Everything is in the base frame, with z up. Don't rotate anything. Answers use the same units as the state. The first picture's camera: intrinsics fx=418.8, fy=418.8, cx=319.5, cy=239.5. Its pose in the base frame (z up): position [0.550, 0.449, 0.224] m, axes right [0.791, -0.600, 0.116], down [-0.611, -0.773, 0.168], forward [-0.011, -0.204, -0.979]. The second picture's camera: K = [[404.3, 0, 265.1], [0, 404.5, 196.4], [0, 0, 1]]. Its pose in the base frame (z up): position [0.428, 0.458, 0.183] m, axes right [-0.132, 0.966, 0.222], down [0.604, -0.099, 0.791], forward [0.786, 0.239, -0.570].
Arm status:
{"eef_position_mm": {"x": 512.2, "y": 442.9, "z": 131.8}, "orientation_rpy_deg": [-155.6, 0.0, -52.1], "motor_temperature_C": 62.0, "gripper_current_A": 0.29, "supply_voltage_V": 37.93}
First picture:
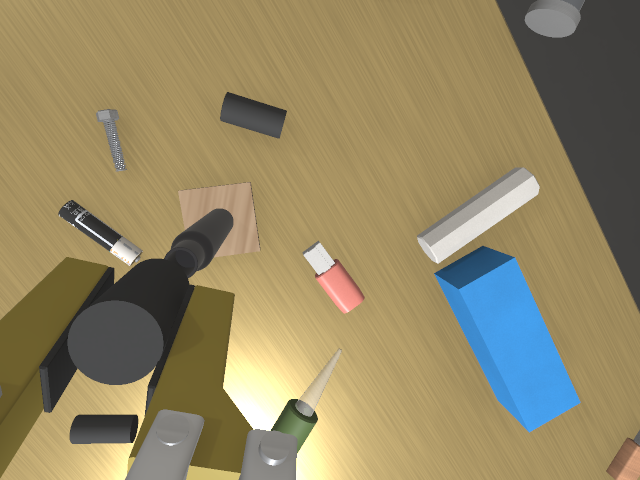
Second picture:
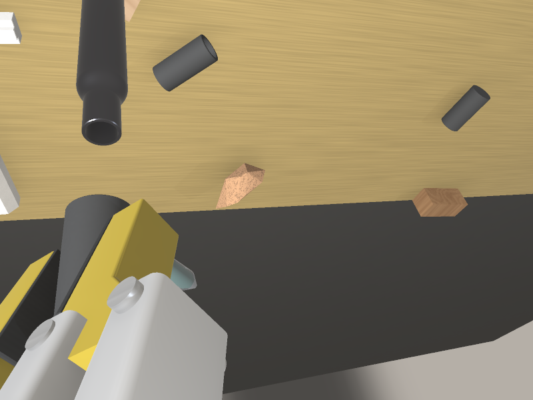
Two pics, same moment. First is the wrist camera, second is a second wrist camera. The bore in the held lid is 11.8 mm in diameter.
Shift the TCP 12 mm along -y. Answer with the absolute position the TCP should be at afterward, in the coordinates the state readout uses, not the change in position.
{"x": 512.2, "y": 430.9, "z": 131.8}
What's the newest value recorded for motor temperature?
62.0 C
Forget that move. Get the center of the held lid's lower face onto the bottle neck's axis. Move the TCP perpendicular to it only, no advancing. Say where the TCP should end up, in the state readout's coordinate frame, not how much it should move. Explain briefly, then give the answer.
Now at {"x": 512.2, "y": 442.9, "z": 131.8}
Move by {"x": 0.0, "y": 0.1, "z": 0.0}
x: 512.2 + 0.0 = 512.2
y: 442.9 + 0.1 = 443.0
z: 131.8 + 0.0 = 131.8
Final answer: {"x": 512.2, "y": 443.0, "z": 131.8}
